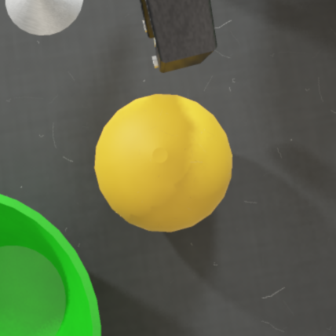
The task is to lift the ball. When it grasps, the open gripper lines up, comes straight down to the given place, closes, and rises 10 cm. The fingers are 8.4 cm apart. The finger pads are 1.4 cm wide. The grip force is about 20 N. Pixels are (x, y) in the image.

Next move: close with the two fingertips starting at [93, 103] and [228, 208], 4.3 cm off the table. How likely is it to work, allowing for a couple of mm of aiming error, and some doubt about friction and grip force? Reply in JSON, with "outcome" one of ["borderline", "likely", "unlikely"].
{"outcome": "likely"}
